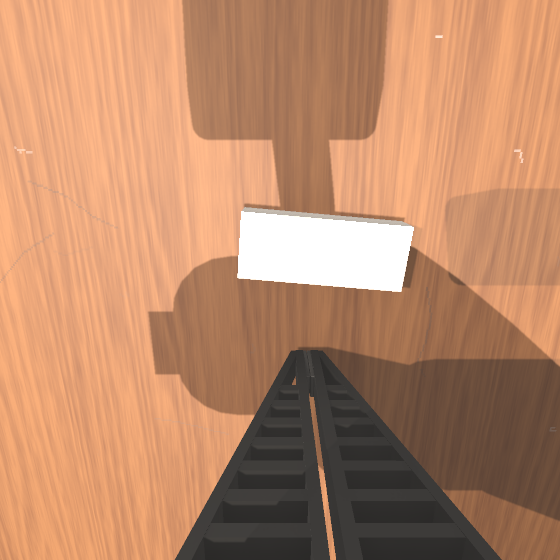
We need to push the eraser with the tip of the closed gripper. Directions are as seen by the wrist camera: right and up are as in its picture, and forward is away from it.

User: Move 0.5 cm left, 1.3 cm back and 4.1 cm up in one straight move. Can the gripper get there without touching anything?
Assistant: No.
